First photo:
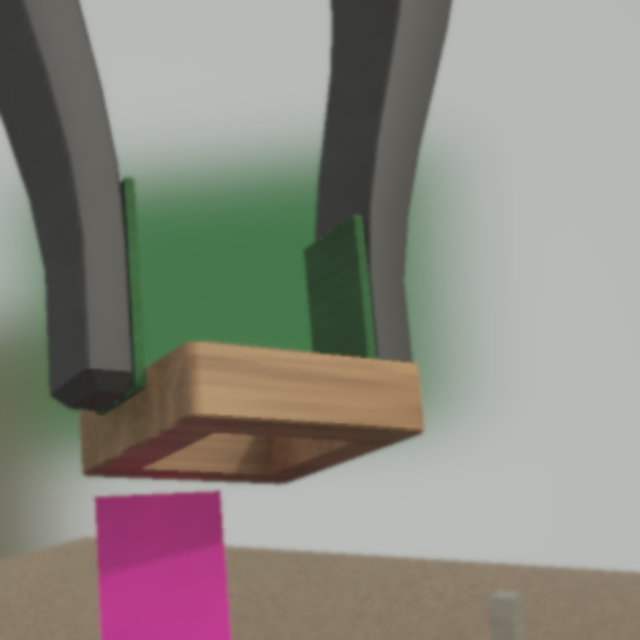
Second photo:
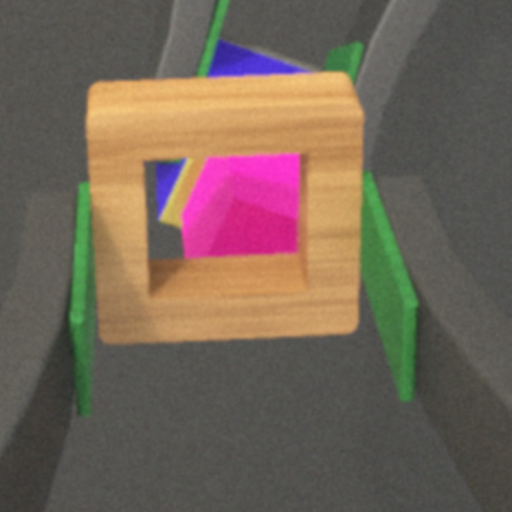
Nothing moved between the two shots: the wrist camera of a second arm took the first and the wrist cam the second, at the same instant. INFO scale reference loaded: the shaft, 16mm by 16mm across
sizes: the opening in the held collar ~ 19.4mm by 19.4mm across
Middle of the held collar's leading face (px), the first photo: x=245, y=455
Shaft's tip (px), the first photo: x=155, y=504
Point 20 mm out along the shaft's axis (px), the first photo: x=146, y=360
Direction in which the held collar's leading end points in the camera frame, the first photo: [0.05, 0.98, -0.20]
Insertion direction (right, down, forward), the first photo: [0.05, 0.98, -0.20]
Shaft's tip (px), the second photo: x=266, y=265
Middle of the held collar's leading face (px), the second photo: x=221, y=191
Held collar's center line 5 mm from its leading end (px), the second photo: x=224, y=212
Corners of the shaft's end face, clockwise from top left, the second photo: x=234, y=198, x=345, y=235, x=296, y=330, x=187, y=295
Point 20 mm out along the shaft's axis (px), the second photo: x=284, y=364
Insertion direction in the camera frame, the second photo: [-0.03, -0.35, 0.94]
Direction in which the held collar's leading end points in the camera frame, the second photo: [-0.03, -0.35, 0.94]
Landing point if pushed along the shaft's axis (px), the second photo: x=219, y=175
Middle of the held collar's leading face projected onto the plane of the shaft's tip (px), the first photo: x=247, y=485

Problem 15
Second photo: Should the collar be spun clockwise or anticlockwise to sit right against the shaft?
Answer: clockwise

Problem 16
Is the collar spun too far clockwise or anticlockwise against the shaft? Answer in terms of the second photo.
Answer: anticlockwise

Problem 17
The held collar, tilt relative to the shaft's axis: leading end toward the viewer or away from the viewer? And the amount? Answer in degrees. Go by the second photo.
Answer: 0°

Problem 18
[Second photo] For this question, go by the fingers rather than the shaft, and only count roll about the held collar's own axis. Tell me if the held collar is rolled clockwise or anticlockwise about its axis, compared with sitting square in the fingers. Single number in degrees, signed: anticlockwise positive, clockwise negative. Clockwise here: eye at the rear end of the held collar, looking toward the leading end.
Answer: 0

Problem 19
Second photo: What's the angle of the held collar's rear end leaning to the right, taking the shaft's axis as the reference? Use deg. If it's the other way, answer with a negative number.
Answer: 0

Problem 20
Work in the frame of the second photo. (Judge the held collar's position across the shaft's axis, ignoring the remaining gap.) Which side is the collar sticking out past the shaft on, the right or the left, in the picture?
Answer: left

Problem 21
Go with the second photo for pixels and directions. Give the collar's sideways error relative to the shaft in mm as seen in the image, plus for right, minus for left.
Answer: -4.1 mm

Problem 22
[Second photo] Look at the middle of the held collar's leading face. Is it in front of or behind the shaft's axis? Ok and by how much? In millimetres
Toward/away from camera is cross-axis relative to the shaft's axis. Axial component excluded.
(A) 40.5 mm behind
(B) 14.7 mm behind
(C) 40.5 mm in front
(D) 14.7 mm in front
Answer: D

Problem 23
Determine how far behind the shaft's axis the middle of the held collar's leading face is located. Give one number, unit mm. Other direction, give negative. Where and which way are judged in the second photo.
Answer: -14.7
